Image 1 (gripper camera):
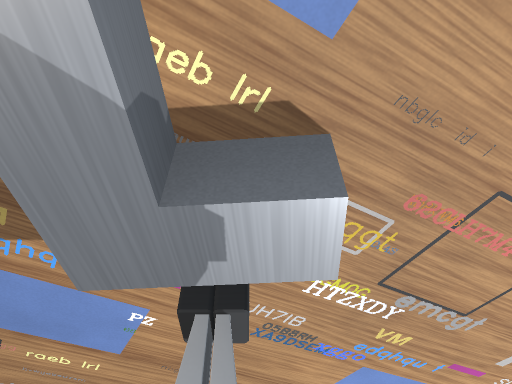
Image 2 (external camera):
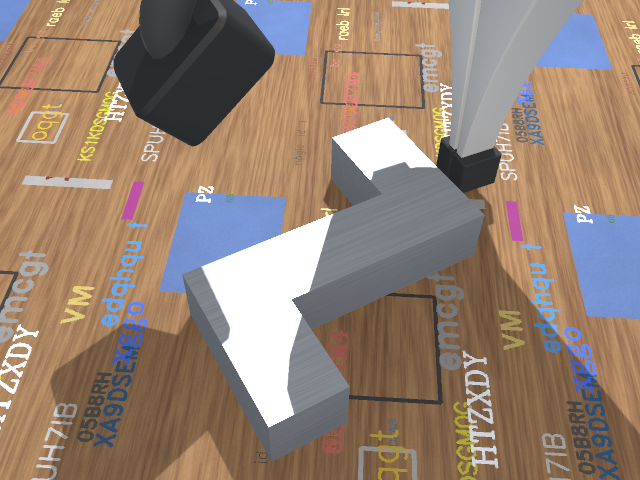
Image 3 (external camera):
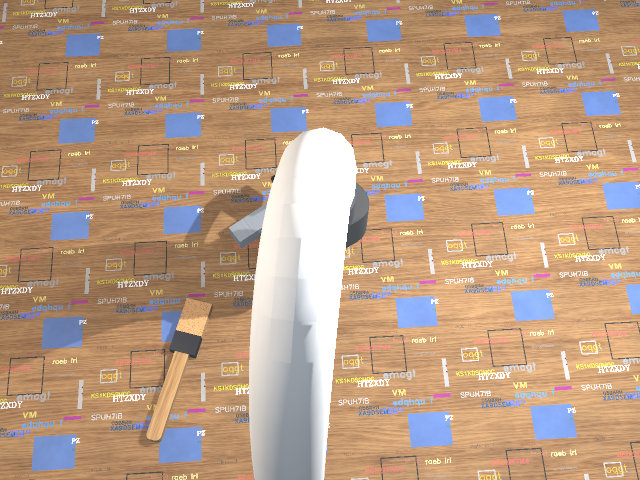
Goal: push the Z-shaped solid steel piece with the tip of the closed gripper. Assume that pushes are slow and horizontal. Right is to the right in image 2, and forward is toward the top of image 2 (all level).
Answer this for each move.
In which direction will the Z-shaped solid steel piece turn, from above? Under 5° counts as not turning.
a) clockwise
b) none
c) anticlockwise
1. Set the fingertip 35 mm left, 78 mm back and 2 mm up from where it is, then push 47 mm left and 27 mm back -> a
